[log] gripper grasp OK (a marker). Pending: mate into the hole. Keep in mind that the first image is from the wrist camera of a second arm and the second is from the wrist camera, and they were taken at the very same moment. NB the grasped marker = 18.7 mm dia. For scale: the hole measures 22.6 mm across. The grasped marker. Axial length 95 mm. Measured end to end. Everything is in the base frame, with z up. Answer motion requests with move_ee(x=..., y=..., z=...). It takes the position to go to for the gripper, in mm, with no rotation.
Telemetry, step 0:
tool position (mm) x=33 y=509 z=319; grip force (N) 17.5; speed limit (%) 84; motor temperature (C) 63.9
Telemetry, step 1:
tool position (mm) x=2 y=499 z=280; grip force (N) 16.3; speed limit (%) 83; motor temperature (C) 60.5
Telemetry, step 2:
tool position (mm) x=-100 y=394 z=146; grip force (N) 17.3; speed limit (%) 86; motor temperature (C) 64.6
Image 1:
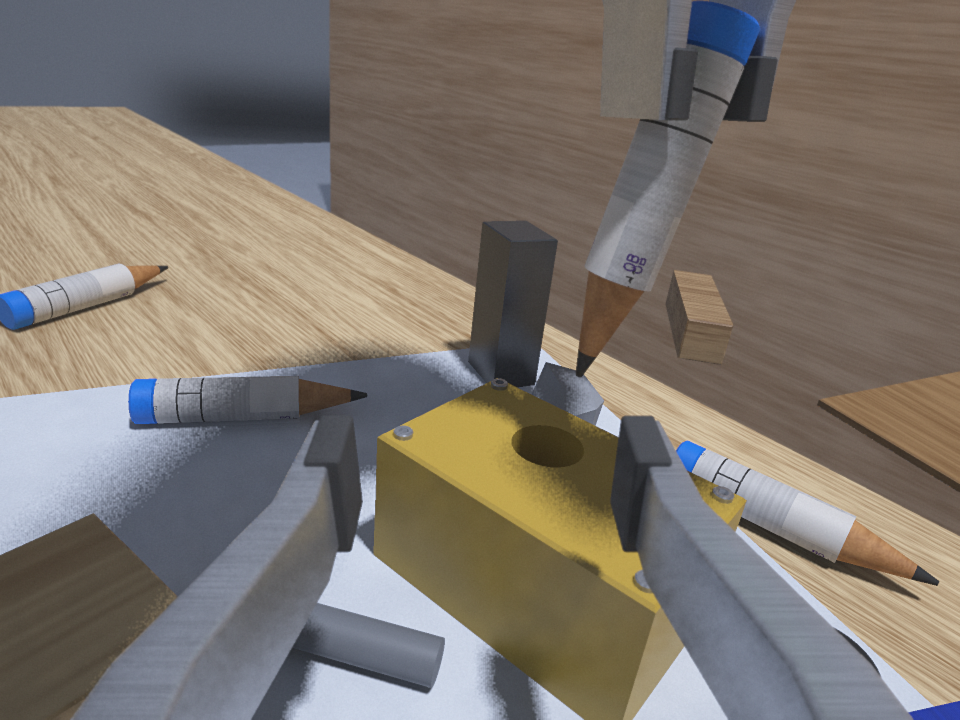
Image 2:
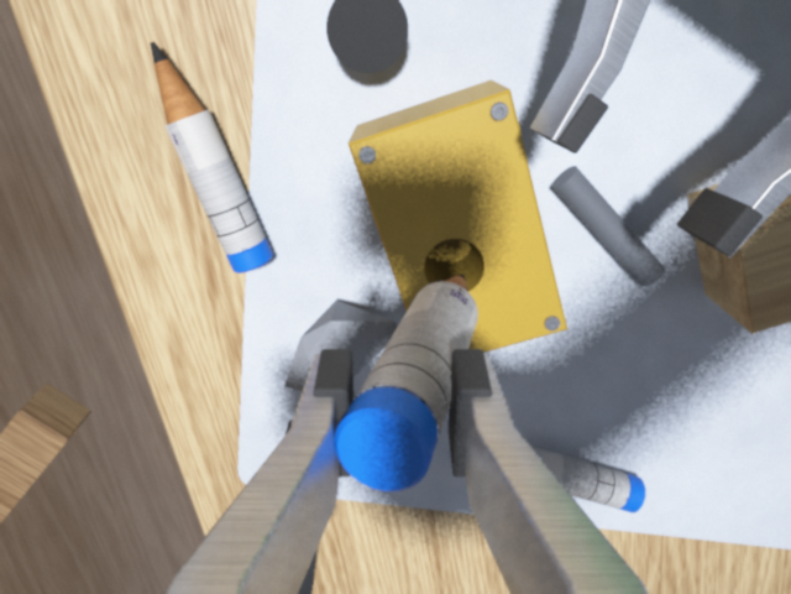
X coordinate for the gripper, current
-100
